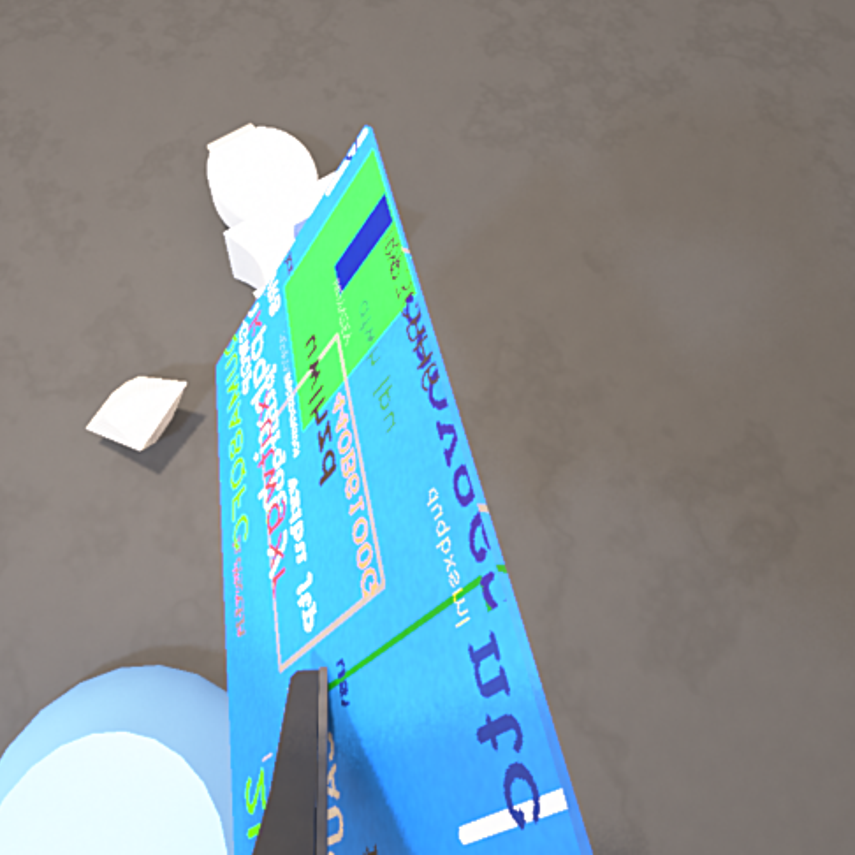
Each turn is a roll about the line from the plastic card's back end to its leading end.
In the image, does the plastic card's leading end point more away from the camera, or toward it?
Away
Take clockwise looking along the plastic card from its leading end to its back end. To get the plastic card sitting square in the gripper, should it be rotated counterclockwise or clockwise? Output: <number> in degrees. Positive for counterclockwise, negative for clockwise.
-28
